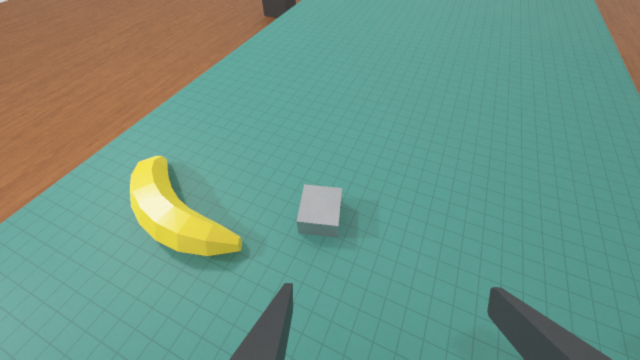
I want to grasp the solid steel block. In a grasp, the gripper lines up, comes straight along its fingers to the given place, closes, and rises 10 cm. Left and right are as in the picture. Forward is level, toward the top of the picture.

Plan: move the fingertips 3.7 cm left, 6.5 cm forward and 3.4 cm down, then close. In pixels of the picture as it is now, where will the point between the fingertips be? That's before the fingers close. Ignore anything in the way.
[318, 220]

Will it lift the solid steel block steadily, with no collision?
No

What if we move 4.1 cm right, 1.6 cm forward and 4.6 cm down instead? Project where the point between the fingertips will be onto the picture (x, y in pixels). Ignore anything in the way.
[434, 291]

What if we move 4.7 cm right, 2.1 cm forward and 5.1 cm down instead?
[439, 286]
